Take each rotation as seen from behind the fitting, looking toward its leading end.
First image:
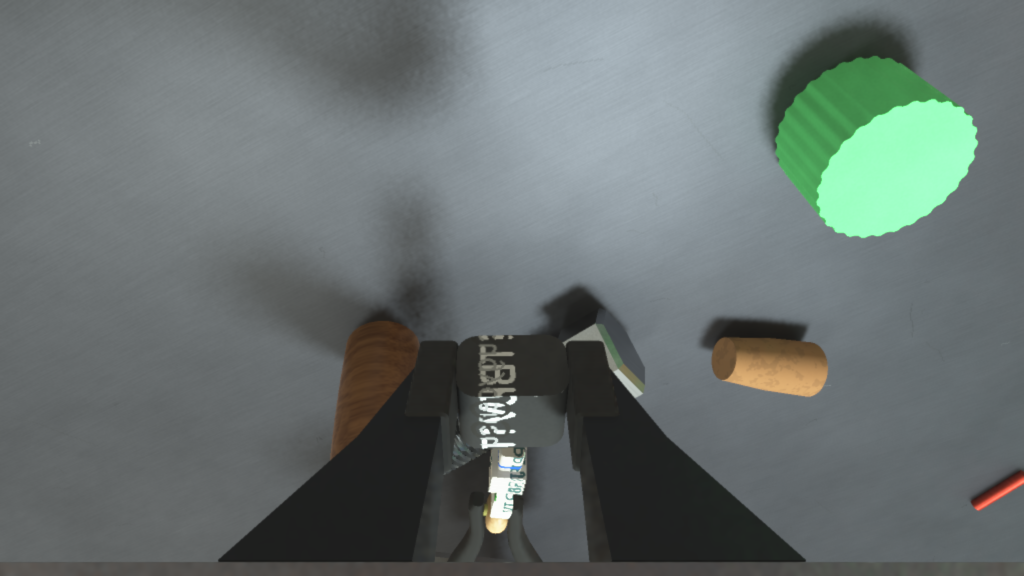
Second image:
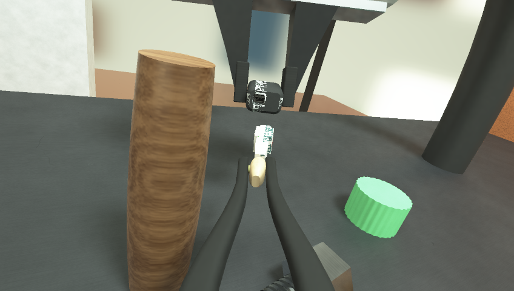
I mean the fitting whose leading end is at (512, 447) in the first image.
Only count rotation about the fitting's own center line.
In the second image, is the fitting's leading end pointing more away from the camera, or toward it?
Away
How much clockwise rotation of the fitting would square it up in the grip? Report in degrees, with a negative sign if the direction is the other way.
-5
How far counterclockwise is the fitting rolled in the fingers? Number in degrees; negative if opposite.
-5
